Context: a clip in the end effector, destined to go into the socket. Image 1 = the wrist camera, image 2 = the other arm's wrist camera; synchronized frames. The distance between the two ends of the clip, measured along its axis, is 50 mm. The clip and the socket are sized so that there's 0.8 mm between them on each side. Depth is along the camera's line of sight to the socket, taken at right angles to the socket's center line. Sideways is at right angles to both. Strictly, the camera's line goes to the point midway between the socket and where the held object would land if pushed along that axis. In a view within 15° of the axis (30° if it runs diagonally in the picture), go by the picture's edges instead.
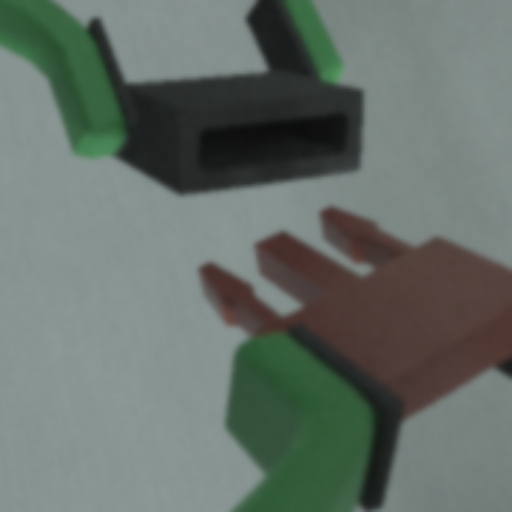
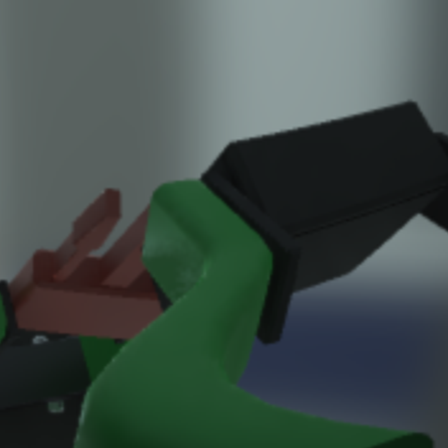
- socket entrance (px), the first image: (276, 141)
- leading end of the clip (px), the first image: (270, 251)
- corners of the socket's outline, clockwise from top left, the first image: (198, 128), (348, 111), (346, 153), (197, 172)
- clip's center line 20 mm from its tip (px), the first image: (331, 291)
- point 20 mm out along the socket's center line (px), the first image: (341, 165)
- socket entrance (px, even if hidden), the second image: (251, 262)
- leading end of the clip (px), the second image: (173, 210)
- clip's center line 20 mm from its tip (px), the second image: (125, 260)
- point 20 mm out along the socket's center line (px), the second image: (196, 311)
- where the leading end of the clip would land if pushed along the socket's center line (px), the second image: (193, 185)
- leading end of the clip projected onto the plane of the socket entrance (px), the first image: (246, 237)
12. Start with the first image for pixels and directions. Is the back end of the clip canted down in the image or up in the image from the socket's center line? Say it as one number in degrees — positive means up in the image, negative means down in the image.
-1
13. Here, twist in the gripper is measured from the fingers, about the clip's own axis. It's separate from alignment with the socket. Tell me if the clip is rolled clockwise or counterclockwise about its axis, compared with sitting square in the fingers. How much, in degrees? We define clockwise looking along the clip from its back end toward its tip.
17° counterclockwise
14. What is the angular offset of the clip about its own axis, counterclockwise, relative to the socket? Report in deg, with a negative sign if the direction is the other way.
17
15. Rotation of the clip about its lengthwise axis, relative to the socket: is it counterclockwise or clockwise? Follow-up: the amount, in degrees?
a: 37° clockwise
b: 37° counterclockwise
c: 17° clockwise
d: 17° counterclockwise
d
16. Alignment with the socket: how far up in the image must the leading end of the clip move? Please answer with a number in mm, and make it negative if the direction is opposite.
16.4
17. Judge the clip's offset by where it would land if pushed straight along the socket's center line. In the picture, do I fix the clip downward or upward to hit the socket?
Fix it upward in the picture.
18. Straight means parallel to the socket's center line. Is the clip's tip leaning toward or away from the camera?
It's leaning away from the camera.
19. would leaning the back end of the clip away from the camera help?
yes
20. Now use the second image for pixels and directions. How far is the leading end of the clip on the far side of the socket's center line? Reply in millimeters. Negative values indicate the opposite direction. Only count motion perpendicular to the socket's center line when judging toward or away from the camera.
3.2
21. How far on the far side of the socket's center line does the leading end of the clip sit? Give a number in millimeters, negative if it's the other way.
3.2
